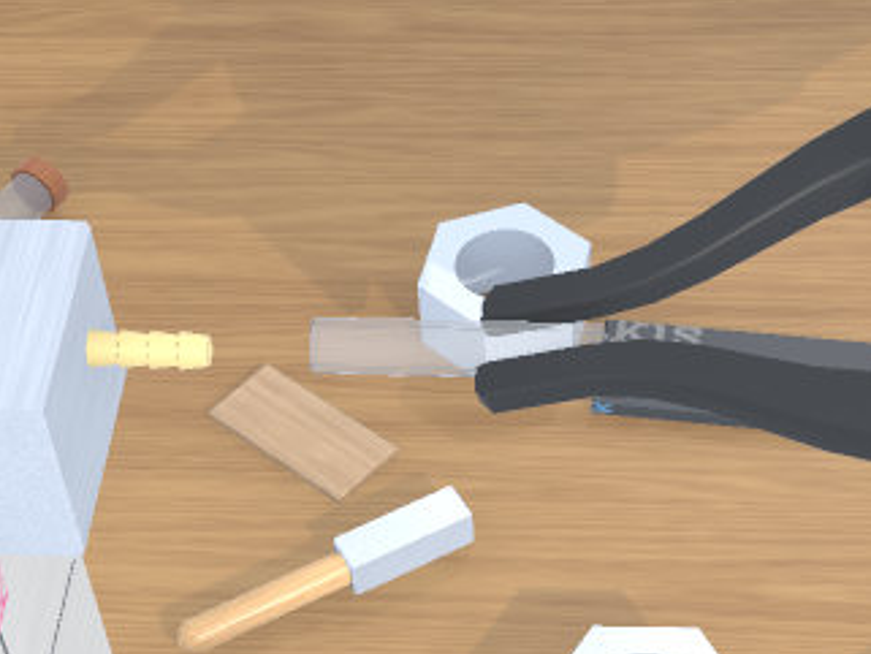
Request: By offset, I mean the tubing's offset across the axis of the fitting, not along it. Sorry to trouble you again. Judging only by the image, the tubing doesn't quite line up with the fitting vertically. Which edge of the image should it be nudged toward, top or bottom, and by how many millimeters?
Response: Bottom, 1.4 mm
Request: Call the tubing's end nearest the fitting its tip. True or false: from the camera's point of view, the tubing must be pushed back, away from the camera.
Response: False
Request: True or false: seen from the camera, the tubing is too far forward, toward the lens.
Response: False
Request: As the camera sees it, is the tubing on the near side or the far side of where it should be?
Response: the far side
